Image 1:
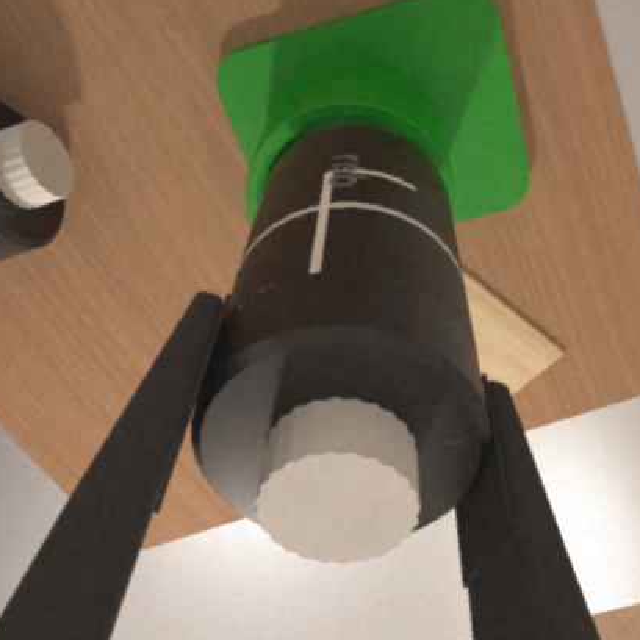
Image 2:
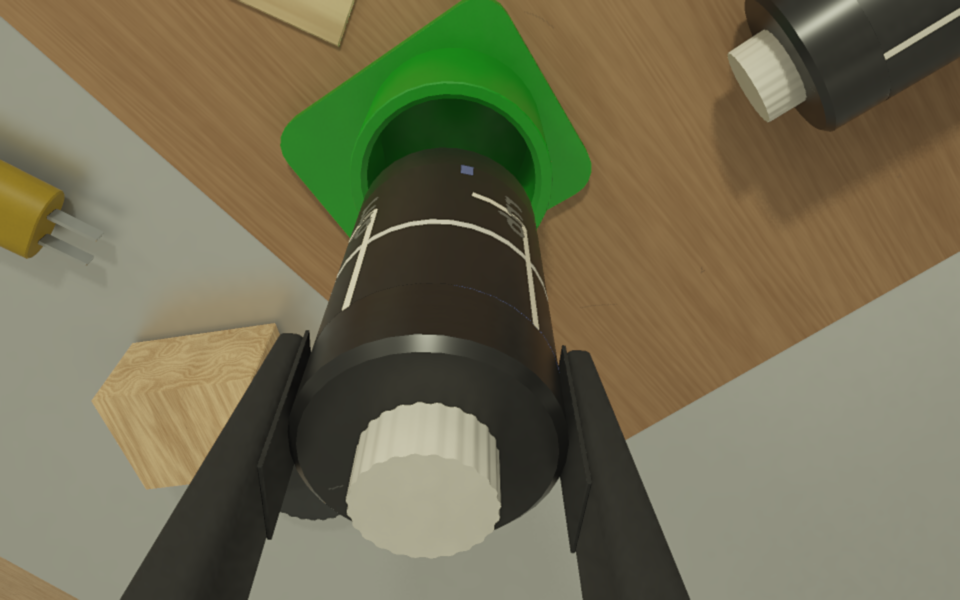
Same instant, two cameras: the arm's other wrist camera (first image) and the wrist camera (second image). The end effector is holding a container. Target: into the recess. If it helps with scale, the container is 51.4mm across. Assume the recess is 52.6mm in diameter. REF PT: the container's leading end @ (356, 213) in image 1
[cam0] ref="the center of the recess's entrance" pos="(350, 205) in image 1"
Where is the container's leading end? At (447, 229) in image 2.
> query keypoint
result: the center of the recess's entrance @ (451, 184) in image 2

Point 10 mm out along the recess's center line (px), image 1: (349, 220)
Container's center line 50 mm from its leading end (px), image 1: (350, 317)
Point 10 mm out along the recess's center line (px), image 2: (450, 198)
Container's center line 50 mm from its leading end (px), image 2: (439, 326)
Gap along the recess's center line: 17.5 mm
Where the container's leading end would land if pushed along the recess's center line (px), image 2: (449, 204)
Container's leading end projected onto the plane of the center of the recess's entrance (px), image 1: (358, 186)
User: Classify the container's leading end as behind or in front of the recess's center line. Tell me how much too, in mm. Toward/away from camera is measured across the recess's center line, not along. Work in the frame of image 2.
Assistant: Behind, 6.6 mm
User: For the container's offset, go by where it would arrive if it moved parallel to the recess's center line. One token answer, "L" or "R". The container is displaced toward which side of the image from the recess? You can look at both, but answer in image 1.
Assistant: R
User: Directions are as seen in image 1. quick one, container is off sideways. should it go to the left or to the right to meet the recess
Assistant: to the left
